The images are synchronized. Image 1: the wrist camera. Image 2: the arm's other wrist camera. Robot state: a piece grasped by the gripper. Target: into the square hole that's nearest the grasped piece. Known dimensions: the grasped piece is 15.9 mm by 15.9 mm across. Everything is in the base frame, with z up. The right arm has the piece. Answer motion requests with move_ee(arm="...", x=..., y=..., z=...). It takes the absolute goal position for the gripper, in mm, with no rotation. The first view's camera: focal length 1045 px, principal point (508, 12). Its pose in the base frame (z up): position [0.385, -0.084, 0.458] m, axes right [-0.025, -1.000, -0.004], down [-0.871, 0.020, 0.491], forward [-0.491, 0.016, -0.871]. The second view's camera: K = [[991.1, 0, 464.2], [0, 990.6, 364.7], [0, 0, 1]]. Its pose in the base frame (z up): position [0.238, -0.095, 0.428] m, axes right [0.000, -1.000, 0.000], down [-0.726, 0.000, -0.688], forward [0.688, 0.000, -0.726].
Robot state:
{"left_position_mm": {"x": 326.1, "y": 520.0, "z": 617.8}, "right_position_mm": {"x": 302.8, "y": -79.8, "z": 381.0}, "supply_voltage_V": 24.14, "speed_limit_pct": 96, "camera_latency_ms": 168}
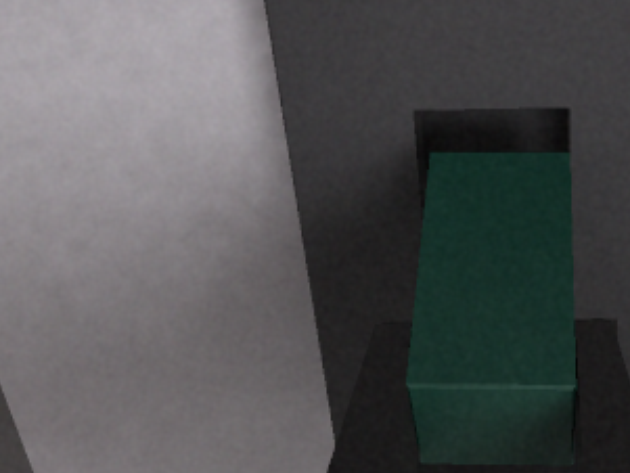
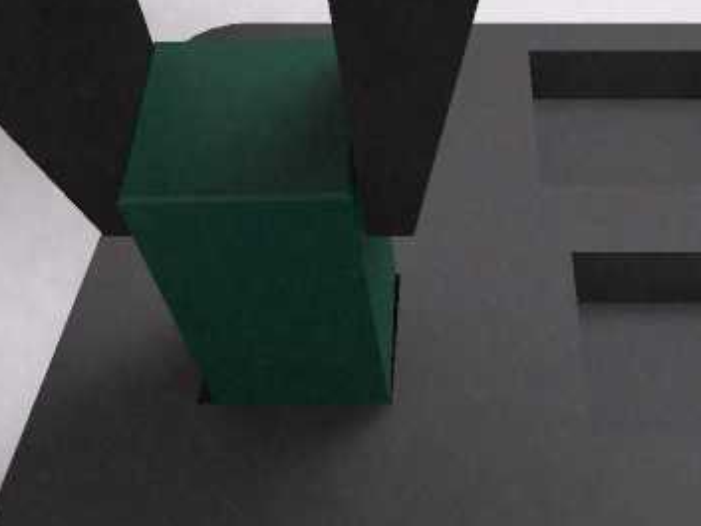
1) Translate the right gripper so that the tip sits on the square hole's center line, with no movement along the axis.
move_ee(arm="right", x=304.7, y=-78.8, z=381.0)
